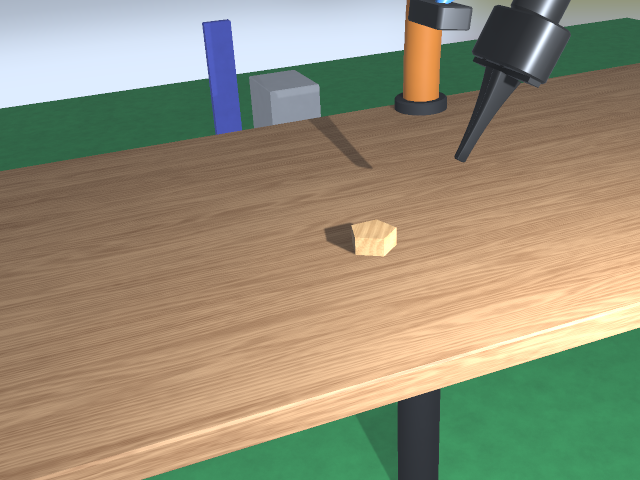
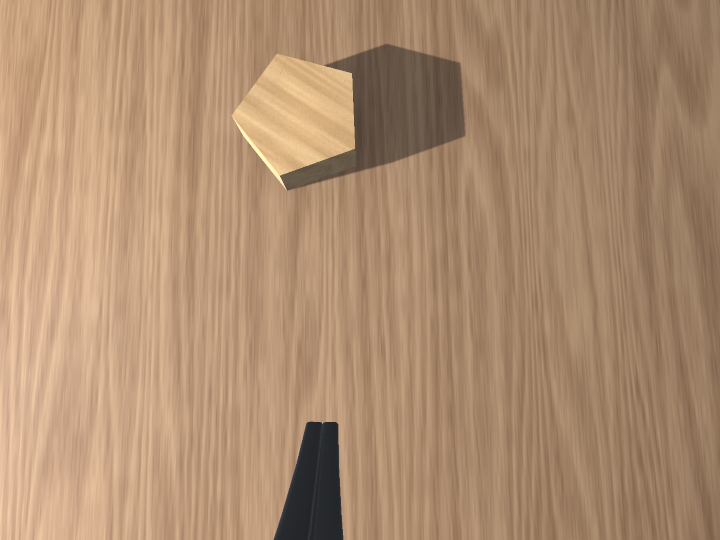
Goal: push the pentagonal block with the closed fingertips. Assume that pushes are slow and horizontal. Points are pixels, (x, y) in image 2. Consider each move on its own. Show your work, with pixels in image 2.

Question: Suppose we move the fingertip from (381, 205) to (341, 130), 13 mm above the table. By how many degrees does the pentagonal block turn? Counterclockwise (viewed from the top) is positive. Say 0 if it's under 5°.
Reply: Center of mass: (302, 123)
Looking along the push, its line passes 13 mm right of the center of mass.
Pushing on the right turns it counterclockwise.
Answer: 19

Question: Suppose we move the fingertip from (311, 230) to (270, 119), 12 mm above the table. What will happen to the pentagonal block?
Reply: Center of mass: (302, 123)
Looking along the push, its line passes 11 mm left of the center of mass.
Pushing on the left turns it clockwise.
Answer: It slides, and turns clockwise by about 40° (seen from above).

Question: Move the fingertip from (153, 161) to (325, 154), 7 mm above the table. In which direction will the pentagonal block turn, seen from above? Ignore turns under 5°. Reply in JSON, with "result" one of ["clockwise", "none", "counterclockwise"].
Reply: Center of mass: (302, 123)
Looking along the push, its line passes 12 mm right of the center of mass.
Pushing on the right turns it counterclockwise.
Answer: {"result": "counterclockwise"}

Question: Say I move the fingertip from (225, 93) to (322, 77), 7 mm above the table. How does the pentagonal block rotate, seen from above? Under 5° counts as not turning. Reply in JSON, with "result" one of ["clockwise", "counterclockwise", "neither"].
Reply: Center of mass: (302, 123)
Looking along the push, its line passes 20 mm left of the center of mass.
Pushing on the left turns it clockwise.
Answer: {"result": "clockwise"}

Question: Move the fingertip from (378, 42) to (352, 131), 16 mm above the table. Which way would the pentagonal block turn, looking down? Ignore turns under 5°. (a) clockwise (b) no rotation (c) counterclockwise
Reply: Center of mass: (302, 123)
Looking along the push, its line passes 22 mm left of the center of mass.
Pushing on the left turns it clockwise.
Answer: a

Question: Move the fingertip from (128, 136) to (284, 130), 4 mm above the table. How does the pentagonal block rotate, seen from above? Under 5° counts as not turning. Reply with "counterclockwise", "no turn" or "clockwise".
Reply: Center of mass: (302, 123)
The line of the push goes through the center of mass.
That leaves almost no lever to turn it.
Answer: no turn
